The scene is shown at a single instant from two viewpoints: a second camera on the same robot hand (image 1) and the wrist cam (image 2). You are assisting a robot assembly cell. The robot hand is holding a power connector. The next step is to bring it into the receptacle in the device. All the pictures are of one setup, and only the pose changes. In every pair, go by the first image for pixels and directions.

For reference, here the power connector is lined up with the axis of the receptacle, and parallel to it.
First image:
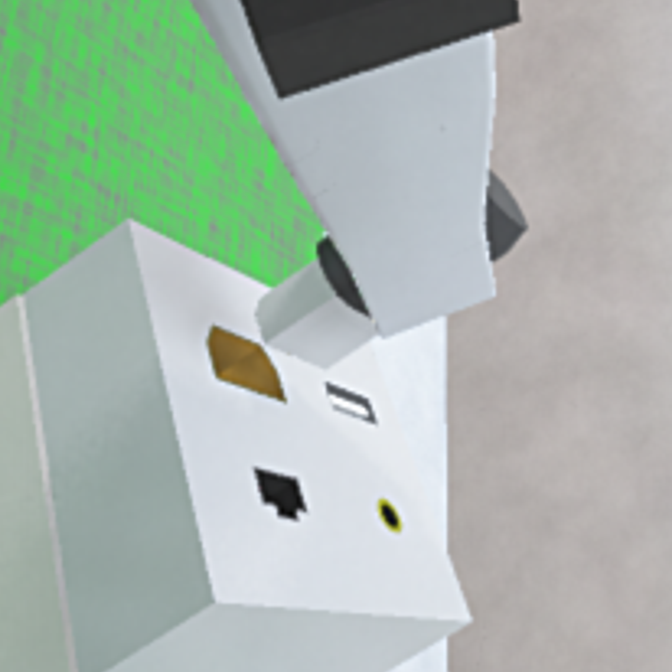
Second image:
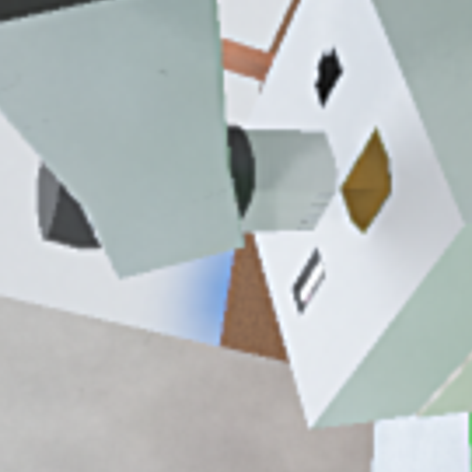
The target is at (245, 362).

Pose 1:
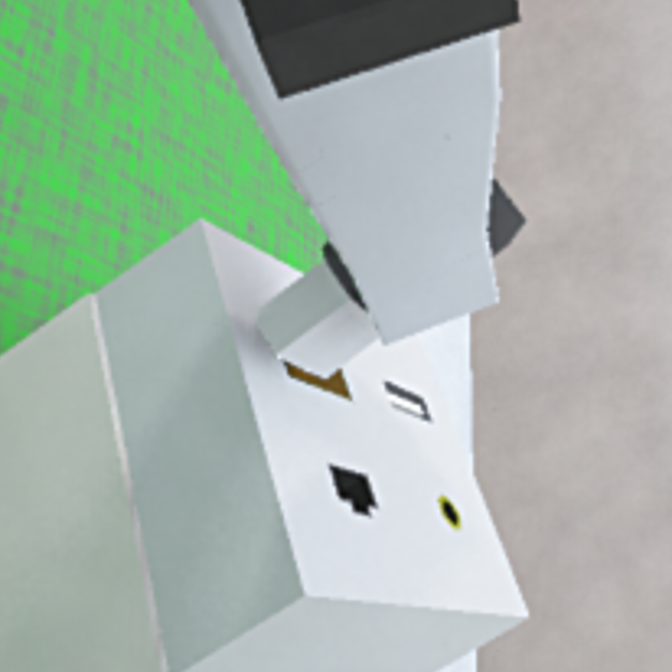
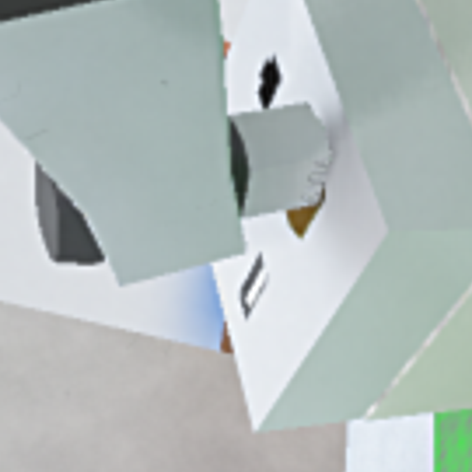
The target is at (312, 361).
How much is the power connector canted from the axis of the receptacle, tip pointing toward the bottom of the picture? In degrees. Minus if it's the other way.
3
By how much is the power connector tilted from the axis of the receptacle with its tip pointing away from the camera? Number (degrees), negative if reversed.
-10
